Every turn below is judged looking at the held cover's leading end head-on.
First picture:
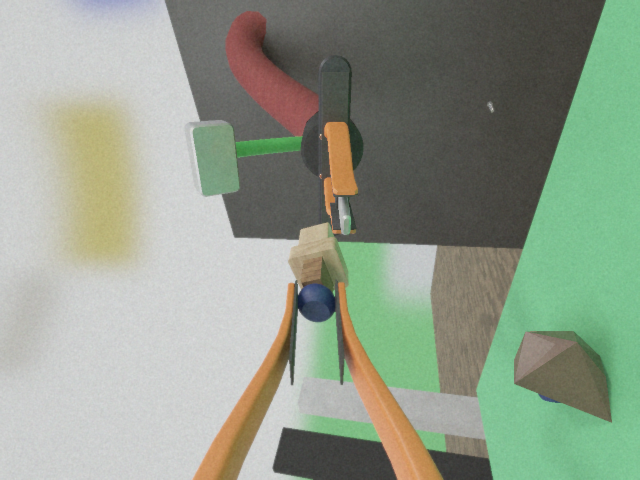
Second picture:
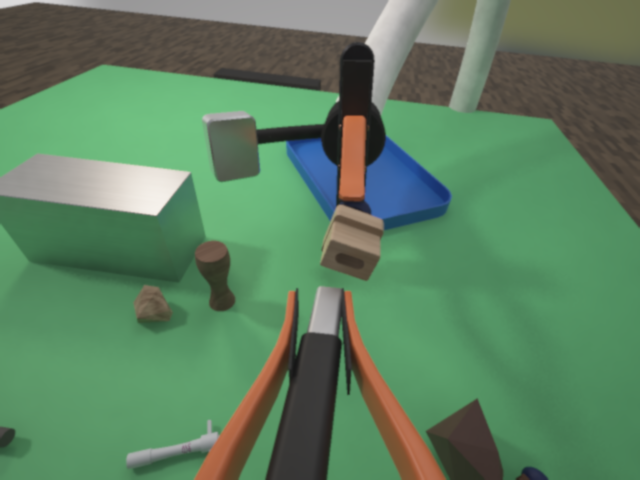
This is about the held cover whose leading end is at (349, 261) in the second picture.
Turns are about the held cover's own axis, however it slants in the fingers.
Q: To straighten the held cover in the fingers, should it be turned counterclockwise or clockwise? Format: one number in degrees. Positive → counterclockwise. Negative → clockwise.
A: 18.4
